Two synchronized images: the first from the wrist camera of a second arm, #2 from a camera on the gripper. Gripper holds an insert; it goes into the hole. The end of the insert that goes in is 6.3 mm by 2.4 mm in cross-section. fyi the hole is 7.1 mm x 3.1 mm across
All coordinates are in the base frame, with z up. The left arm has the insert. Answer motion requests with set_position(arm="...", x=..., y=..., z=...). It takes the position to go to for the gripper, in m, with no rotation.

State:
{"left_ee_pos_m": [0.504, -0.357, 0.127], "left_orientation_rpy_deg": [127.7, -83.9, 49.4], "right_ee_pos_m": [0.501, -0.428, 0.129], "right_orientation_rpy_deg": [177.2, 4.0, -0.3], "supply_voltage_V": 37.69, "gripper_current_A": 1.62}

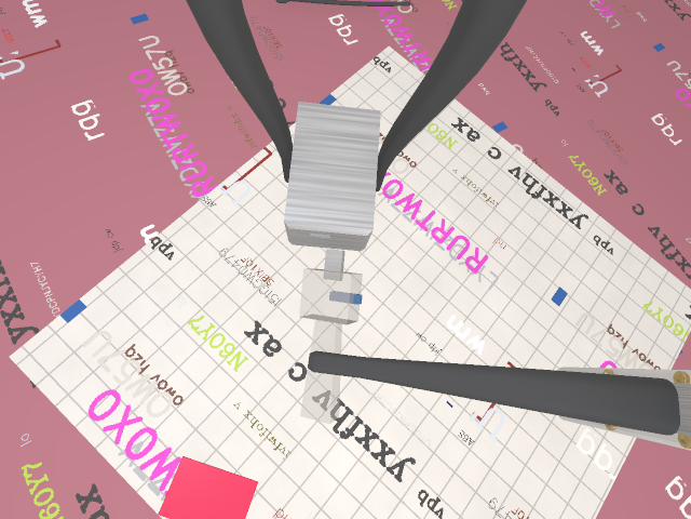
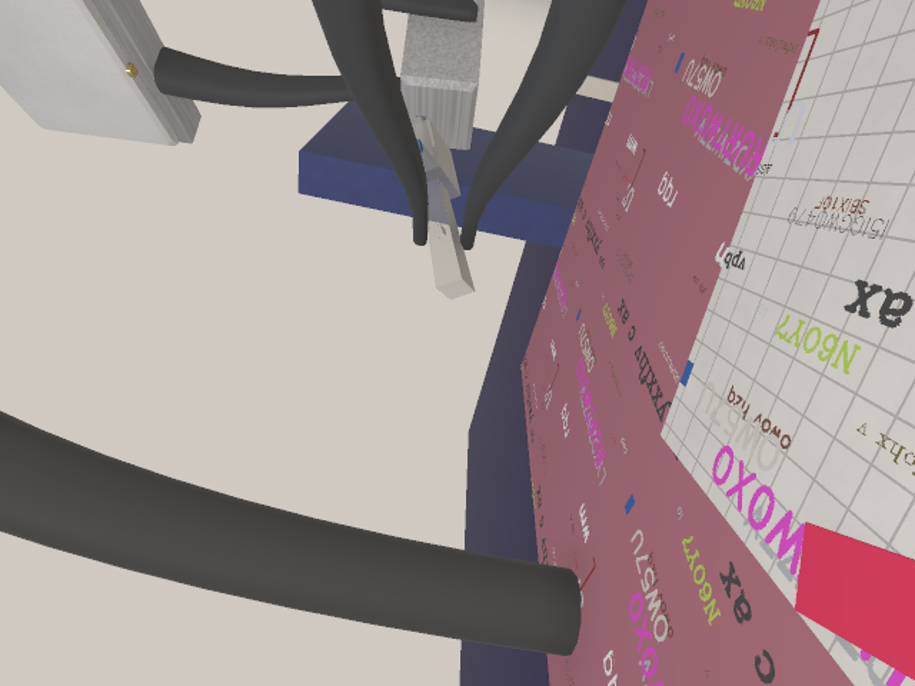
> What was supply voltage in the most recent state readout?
37.69 V

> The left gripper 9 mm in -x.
set_position(arm="left", x=0.495, y=-0.357, z=0.127)
